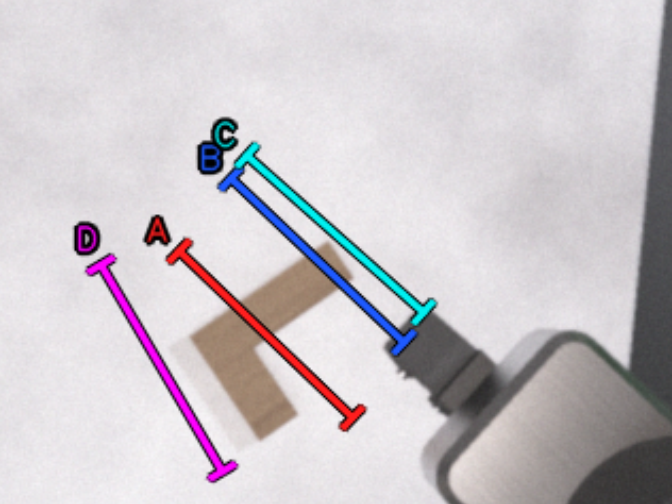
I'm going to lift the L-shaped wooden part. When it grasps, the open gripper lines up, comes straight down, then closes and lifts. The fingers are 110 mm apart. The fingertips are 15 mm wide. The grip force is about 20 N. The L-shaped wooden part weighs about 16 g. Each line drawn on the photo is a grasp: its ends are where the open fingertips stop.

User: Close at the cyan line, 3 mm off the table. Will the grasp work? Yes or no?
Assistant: No
